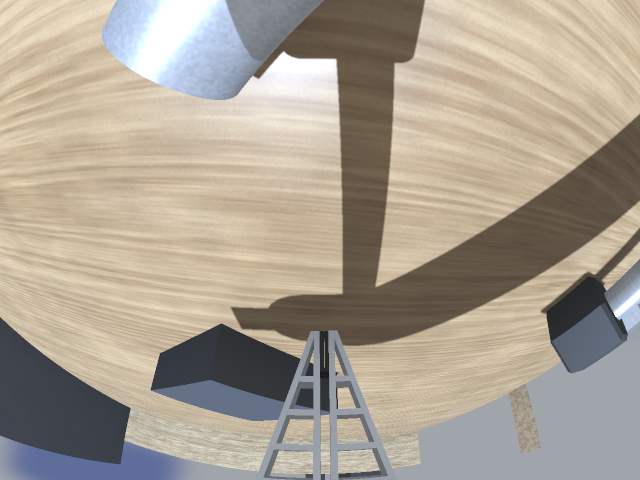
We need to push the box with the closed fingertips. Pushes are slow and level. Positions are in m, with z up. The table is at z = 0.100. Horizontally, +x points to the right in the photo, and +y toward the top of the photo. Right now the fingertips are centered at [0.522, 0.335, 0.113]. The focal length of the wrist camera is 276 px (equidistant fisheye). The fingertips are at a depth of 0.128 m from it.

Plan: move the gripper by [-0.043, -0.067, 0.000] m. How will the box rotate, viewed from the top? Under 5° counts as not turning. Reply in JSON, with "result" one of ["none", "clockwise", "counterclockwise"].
{"result": "none"}

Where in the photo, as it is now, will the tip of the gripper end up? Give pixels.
[260, 374]

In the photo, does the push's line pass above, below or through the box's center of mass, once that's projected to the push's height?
Through it
